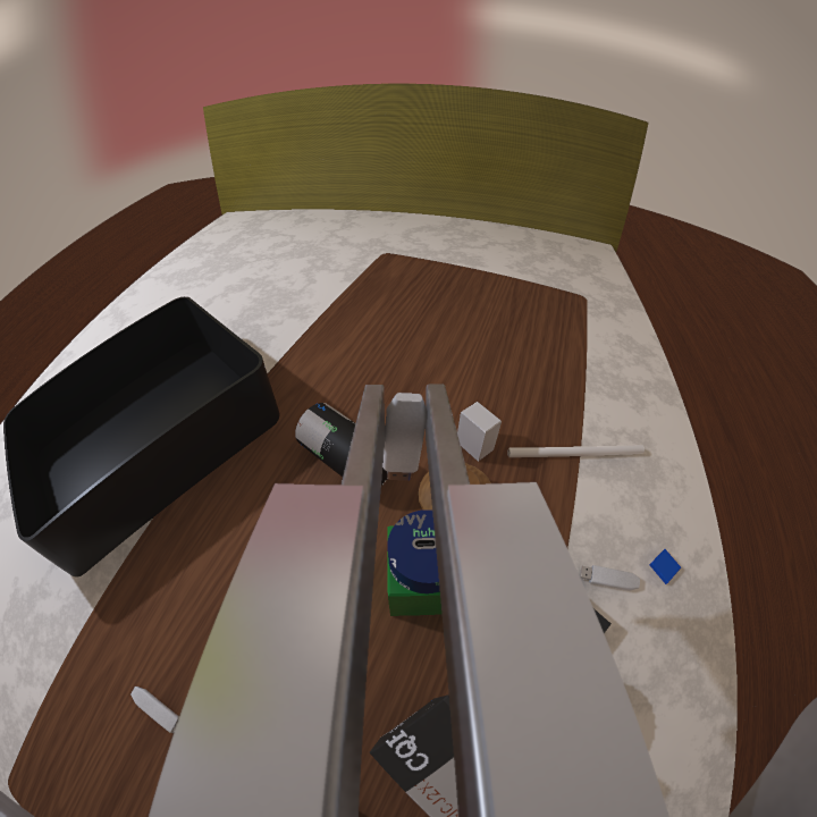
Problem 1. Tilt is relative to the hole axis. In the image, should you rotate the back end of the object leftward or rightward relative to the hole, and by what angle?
Leftward, 4°
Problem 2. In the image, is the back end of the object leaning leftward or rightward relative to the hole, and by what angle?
Rightward, 4°
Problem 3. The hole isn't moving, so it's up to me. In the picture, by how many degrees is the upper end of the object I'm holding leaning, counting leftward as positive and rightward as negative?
-4°
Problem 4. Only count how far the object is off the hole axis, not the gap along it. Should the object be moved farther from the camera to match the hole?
No
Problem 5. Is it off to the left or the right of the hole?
left
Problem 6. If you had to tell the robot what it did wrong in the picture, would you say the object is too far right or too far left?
I'd say it's too far left.
